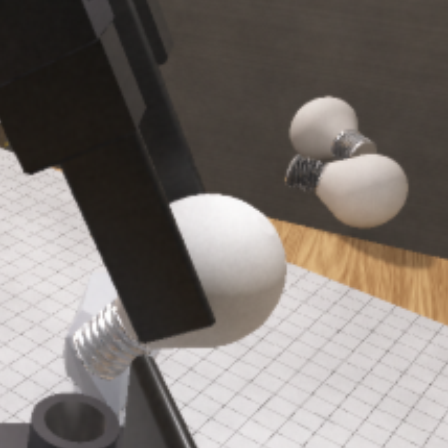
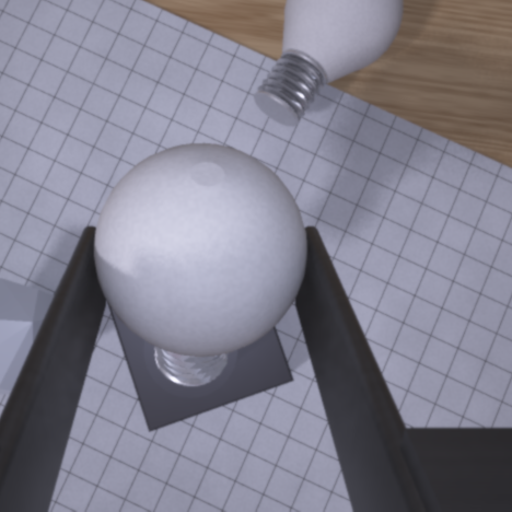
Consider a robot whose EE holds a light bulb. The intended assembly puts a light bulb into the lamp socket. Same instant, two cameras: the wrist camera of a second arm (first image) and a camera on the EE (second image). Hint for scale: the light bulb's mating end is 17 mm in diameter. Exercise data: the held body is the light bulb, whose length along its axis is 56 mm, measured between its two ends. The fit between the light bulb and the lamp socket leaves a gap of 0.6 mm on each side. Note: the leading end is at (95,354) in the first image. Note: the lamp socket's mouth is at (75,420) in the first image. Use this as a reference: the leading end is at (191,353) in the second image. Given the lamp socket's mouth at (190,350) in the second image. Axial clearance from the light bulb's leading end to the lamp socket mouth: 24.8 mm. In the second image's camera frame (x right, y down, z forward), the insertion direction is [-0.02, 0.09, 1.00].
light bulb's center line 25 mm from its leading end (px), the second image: (196,292)

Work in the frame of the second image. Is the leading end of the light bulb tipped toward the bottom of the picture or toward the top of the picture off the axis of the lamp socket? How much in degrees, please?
34 degrees down
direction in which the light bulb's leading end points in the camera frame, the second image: [-0.06, 0.64, 0.77]

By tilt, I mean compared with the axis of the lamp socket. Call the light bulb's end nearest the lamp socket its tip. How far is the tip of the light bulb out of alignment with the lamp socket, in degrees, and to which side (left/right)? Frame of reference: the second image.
2 degrees, left

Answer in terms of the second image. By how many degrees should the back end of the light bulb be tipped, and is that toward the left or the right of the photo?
2°, toward the left.
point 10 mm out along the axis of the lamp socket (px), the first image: (80,394)
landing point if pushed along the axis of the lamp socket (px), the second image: (191,341)

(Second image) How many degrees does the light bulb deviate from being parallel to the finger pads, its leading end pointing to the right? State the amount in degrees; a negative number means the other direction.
-3
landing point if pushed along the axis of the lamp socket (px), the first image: (83,423)

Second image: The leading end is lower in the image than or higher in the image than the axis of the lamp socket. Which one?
higher

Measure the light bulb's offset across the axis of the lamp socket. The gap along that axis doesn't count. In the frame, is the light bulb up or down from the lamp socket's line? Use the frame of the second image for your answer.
It's up from the line in the frame.
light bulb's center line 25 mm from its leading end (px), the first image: (163,303)
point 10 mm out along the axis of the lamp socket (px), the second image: (190,354)

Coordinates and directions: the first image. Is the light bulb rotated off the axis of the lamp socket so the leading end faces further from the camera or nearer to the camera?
further

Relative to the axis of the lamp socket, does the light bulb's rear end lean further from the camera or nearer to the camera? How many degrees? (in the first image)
6 degrees nearer
